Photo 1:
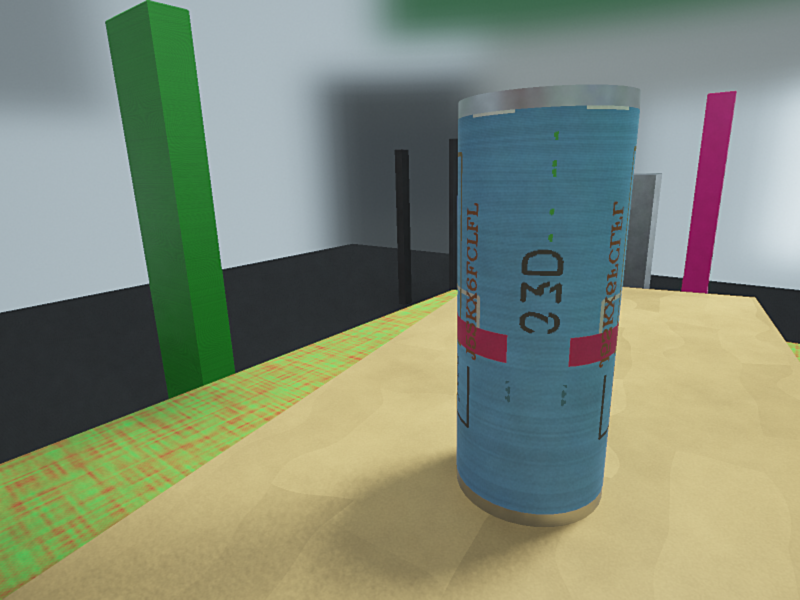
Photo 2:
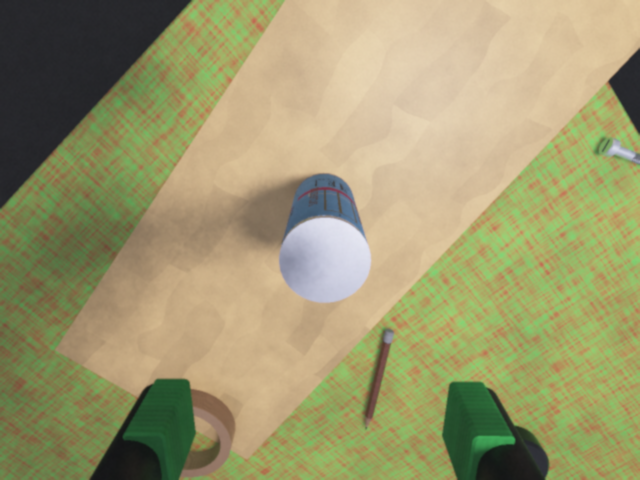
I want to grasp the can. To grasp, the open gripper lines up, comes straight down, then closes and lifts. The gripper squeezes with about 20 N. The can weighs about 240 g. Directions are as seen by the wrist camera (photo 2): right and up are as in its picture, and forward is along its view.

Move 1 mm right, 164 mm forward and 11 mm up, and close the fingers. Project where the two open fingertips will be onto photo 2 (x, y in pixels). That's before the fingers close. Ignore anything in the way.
(272, 288) and (370, 288)

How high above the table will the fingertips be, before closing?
111 mm

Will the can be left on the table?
Yes

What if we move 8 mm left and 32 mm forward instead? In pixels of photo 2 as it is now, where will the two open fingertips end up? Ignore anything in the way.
(199, 367) and (390, 369)
